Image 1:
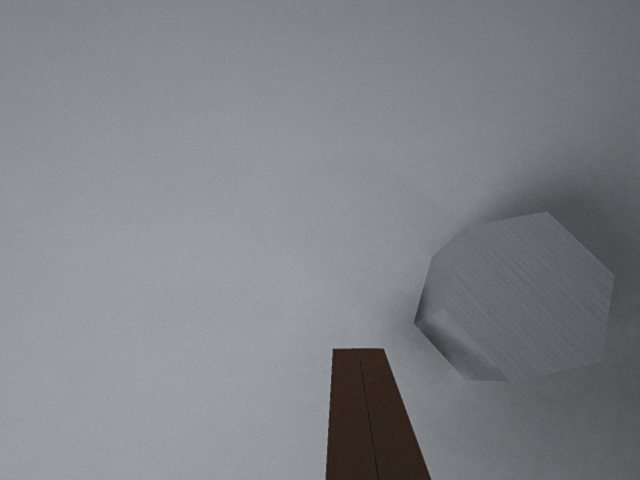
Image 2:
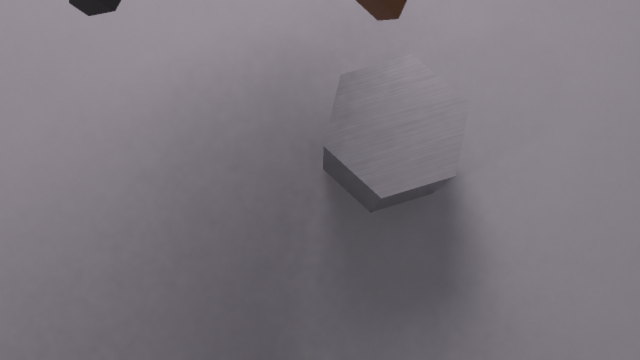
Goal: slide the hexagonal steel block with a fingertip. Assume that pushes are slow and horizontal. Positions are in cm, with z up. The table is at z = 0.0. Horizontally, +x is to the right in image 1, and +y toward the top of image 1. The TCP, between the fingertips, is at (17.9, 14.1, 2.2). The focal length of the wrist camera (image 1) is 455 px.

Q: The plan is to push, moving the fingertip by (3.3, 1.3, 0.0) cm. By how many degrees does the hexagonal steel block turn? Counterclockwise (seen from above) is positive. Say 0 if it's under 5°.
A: 0
